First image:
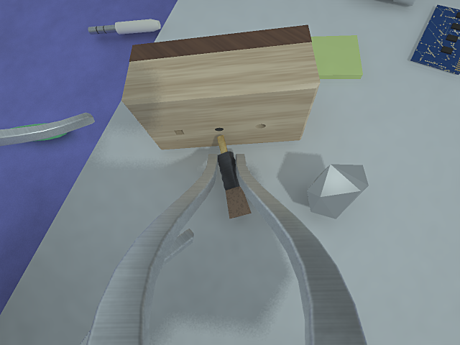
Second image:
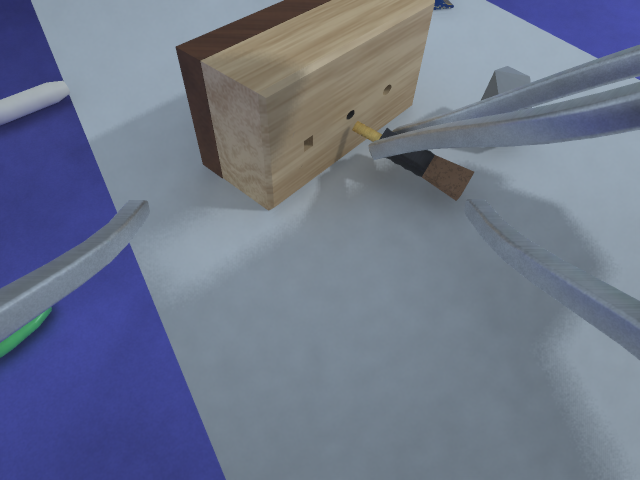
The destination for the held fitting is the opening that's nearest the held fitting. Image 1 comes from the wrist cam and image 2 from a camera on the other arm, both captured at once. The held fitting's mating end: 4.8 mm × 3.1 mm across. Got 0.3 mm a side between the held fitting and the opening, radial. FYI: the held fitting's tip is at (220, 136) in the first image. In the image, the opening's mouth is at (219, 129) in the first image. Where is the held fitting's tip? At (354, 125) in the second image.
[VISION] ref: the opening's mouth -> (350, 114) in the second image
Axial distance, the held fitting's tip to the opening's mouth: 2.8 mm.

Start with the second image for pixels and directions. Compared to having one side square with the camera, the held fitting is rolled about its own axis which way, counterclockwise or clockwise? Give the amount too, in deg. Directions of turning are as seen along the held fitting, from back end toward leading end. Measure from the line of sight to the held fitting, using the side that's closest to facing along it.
Can't tell exactly from this view: probably between 38° clockwise and 2° counterclockwise. A closer look or another angle would help.
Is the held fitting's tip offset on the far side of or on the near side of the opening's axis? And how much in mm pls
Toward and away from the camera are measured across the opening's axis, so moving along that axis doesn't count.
Far side, 2.6 mm
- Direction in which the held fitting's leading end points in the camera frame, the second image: [-0.85, -0.51, 0.15]
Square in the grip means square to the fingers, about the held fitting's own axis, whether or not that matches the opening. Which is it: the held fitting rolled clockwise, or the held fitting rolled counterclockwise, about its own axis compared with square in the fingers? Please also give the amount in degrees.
Hard to tell from this view: probably between 8° counterclockwise and 43° counterclockwise. A closer look or another angle would help.
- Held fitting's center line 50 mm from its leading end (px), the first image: (239, 213)
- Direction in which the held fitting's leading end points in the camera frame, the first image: [-0.24, -0.95, 0.21]
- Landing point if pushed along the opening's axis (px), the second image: (349, 122)
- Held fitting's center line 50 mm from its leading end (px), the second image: (462, 184)
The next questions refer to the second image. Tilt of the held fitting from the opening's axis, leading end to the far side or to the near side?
Near side
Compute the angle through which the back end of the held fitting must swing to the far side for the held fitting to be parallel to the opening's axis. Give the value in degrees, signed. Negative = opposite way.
-16
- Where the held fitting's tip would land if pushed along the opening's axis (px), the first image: (220, 132)
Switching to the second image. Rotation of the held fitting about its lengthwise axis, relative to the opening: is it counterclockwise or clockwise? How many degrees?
Hard to tell from this view: probably between 1° counterclockwise and 36° counterclockwise. I'd look again from closer, or from another side.
